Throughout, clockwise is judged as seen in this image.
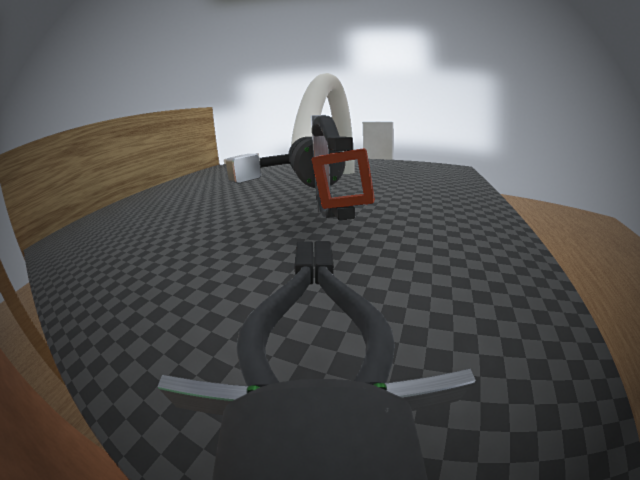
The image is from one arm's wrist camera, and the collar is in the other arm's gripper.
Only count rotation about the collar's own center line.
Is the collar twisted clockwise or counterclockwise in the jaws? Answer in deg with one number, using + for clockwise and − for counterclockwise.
-9
